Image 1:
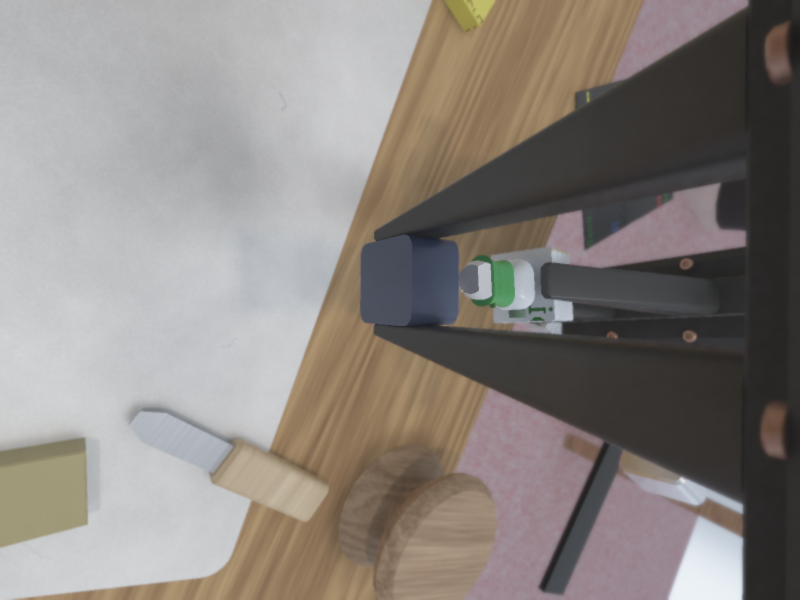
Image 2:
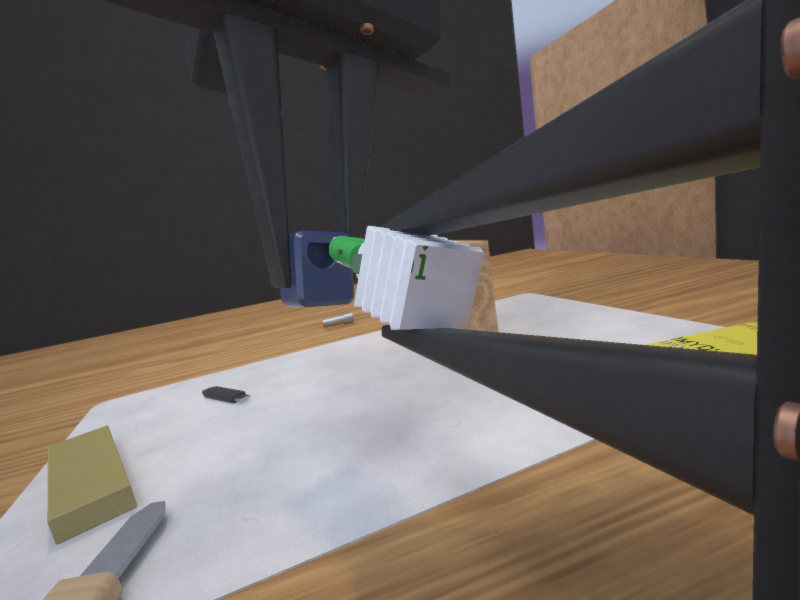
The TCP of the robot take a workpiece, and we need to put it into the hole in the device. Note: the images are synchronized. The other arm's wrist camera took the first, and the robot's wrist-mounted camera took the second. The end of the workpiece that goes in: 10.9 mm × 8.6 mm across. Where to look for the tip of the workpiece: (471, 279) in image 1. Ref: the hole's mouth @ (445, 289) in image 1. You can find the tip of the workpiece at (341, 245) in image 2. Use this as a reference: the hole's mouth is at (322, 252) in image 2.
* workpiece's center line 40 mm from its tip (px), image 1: (529, 287)
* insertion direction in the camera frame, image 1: [-0.83, 0.00, -0.56]
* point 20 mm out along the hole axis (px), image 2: (352, 246)
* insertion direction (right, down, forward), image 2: [-0.61, -0.01, 0.79]
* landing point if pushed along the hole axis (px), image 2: (329, 248)
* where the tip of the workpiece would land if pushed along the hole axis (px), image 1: (448, 278)
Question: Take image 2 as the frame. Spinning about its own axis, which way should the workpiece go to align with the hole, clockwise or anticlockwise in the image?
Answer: It should go anticlockwise.
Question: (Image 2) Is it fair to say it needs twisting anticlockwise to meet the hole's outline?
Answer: Yes
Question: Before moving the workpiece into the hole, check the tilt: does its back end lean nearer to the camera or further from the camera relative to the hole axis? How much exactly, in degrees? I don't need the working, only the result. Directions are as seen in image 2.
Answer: nearer, 5 degrees
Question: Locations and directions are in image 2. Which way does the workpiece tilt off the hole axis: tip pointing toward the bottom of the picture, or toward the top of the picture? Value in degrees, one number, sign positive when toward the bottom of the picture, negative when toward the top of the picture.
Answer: -17
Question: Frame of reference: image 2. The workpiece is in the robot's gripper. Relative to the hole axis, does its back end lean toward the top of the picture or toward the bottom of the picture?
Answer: down
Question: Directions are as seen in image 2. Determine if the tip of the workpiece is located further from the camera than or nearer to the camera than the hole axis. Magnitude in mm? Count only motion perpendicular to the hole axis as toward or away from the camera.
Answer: further, 3.1 mm
